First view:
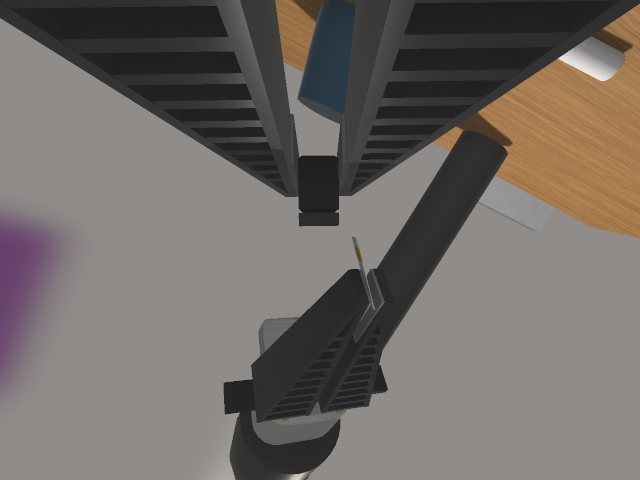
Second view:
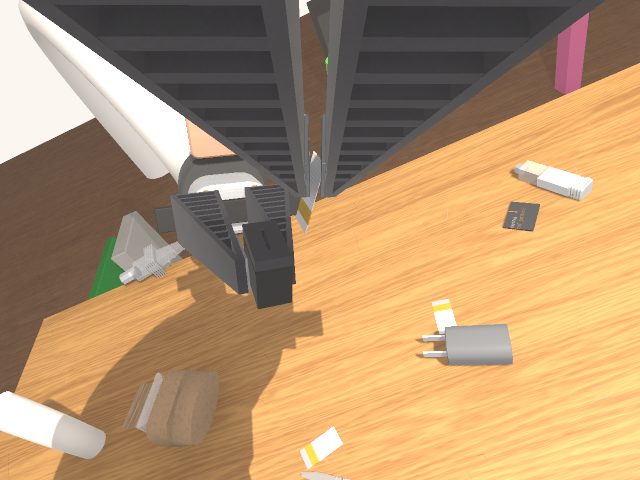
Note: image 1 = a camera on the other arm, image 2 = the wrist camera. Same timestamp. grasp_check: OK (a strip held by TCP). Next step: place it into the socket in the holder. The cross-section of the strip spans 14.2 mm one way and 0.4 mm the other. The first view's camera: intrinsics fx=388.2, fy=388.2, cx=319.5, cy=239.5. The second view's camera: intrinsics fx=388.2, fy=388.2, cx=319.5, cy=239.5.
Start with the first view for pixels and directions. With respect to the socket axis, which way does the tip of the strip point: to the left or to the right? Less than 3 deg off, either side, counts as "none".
Left

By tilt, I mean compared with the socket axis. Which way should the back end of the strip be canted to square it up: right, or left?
It should be canted left.

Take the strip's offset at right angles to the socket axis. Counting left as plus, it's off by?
-14.4 mm

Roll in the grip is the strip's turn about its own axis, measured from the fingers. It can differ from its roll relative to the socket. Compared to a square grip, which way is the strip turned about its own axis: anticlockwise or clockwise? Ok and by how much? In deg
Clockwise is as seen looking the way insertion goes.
Anticlockwise, 18 deg

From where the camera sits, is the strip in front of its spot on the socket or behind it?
behind

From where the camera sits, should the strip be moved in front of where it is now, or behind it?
in front
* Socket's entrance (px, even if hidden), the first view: [319, 224]
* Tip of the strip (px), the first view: [353, 237]
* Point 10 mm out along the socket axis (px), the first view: [319, 248]
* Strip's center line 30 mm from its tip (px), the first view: [372, 306]
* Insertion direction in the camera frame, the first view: [-0.01, -1.00, -0.07]
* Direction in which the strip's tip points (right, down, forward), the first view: [-0.26, -0.97, -0.04]
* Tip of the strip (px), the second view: [300, 225]
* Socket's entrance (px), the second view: [265, 239]
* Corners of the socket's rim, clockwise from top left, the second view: [260, 230], [263, 229], [271, 248], [268, 249]
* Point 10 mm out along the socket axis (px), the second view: [265, 218]
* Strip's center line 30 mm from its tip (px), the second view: [319, 157]
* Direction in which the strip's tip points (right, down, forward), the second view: [-0.26, 0.86, 0.44]
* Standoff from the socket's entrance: 0.0055 m
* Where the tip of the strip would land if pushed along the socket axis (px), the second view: [300, 236]
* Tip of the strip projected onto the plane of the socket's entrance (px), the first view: [353, 224]

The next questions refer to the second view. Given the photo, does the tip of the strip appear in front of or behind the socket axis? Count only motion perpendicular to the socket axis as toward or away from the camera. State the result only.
Behind

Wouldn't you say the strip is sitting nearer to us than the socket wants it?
No
